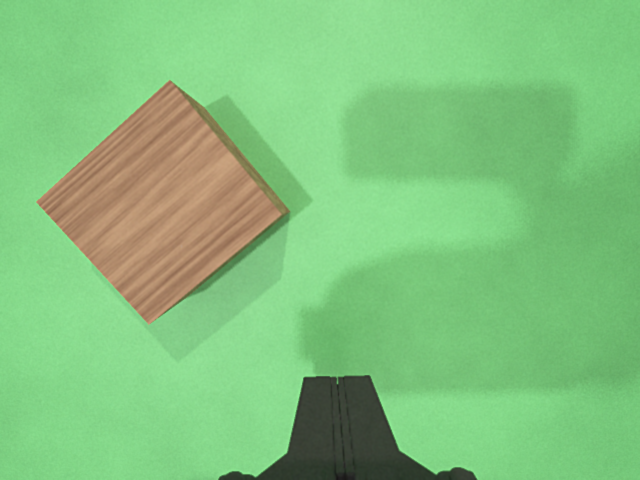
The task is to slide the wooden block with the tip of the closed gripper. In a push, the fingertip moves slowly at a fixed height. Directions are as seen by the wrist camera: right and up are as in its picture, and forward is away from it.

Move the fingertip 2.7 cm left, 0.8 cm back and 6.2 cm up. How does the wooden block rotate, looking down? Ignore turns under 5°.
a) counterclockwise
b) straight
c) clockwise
a
